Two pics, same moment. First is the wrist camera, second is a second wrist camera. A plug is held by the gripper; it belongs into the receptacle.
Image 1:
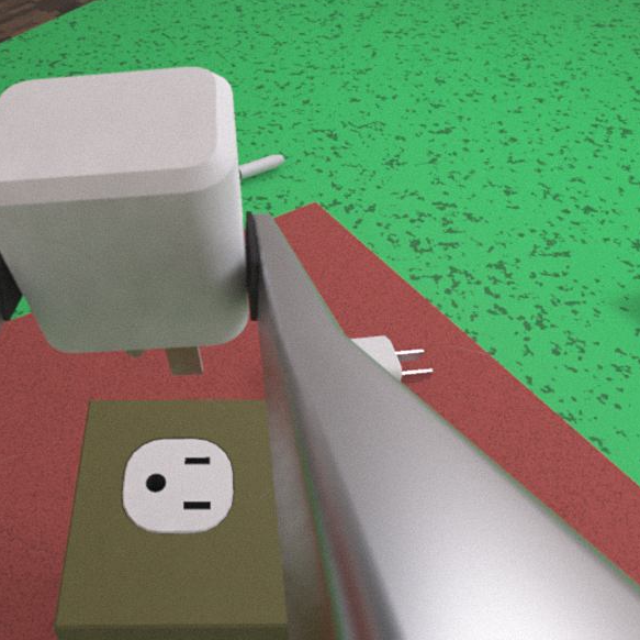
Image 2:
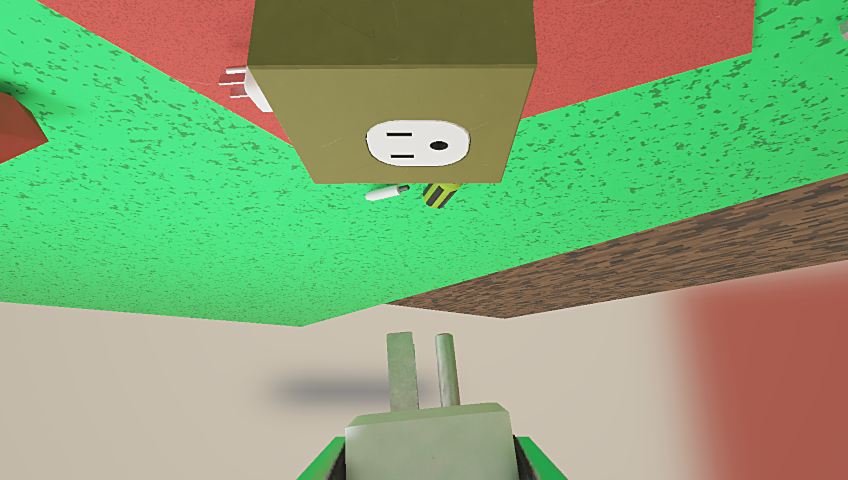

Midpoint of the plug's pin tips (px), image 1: (164, 347)
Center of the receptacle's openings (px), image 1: (178, 482)
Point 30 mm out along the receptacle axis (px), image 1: (173, 418)
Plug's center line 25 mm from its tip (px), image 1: (144, 274)
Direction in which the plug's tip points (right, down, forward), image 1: [0.09, 0.64, 0.76]
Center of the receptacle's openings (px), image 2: (418, 145)
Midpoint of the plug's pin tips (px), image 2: (420, 337)
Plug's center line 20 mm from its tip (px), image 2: (427, 418)
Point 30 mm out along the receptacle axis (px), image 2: (417, 245)
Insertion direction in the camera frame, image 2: [0.00, -0.95, 0.30]
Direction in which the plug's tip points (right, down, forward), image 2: [-0.09, -0.91, 0.41]
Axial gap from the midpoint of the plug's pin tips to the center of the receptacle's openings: 54 mm
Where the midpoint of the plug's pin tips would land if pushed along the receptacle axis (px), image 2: (422, 148)
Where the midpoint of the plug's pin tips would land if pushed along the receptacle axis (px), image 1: (174, 477)
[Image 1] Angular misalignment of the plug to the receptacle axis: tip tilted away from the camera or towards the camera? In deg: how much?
6.6° away
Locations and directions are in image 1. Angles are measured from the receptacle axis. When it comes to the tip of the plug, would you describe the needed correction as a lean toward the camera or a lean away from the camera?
Toward
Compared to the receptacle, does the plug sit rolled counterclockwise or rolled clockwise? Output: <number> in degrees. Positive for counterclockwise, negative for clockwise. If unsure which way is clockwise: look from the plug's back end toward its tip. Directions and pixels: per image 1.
-0.4
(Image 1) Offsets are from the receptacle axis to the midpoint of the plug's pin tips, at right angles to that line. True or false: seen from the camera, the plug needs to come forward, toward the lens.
True
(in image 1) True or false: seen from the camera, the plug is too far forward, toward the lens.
False
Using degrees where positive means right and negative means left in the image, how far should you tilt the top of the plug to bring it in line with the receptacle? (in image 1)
6.1°
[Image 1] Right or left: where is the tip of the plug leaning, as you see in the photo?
right
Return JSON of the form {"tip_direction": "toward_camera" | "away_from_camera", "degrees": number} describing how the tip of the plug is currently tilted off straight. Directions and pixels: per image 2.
{"tip_direction": "away_from_camera", "degrees": 7.4}
